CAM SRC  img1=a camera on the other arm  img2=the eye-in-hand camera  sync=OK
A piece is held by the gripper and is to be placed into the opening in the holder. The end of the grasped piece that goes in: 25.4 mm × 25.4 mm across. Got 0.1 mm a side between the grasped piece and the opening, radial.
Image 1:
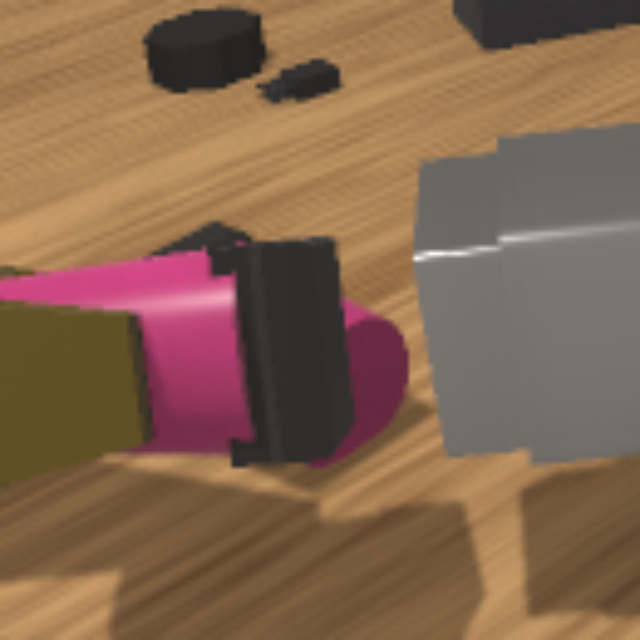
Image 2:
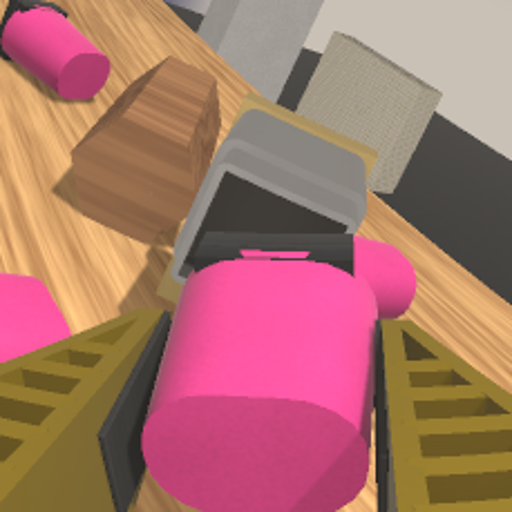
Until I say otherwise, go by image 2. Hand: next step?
Roll the piece 25° clockwise, as seen from its back end. Move the piece 0.0059 m left and 0.0012 m towards the camera. Then guide it straight in.
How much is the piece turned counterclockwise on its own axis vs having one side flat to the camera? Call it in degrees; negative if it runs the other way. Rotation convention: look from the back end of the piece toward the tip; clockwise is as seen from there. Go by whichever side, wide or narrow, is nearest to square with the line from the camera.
+10
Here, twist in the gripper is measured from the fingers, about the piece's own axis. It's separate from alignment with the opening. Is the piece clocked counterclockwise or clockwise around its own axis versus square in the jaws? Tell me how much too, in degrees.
0°
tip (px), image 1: [334, 340]
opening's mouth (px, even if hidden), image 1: [432, 305]
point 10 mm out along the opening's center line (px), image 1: [354, 313]
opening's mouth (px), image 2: [260, 252]
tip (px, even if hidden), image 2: [282, 294]
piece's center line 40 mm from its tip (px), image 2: [259, 429]
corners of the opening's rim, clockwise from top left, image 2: [225, 170], [348, 226], [294, 327], [177, 274]
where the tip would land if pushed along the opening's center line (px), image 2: [288, 265]
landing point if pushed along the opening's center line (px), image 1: [431, 330]
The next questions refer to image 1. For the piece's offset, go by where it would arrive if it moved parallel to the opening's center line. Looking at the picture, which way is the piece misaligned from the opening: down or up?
Down
